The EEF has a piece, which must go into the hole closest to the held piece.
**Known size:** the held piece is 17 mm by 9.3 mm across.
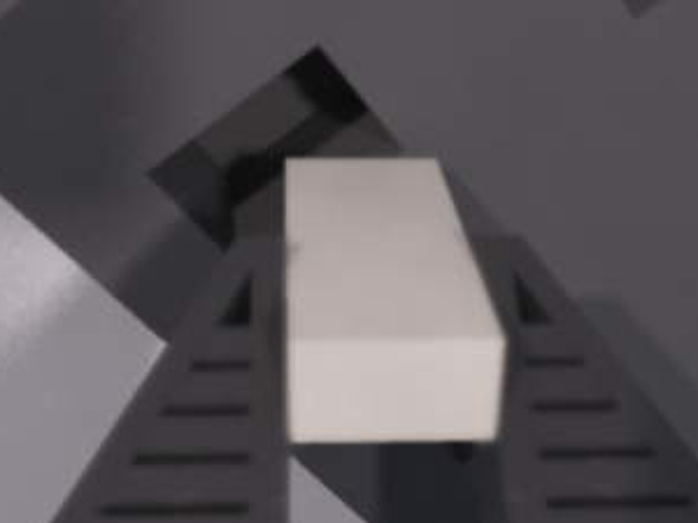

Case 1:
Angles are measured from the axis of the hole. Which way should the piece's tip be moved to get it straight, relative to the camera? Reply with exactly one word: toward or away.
toward
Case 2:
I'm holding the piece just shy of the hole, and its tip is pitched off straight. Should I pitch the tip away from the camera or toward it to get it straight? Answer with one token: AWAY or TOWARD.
TOWARD
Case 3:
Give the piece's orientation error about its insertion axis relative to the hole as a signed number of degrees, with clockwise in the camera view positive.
38°
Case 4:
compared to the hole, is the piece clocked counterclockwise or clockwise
clockwise
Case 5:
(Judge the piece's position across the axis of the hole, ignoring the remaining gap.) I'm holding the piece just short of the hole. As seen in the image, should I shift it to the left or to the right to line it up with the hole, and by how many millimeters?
To the left, 8.3 mm
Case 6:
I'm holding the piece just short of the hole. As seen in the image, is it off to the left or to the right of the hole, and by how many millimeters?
To the right, 8.3 mm
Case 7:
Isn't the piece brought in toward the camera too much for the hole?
No
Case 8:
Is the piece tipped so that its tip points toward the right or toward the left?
Its tip points toward the right.
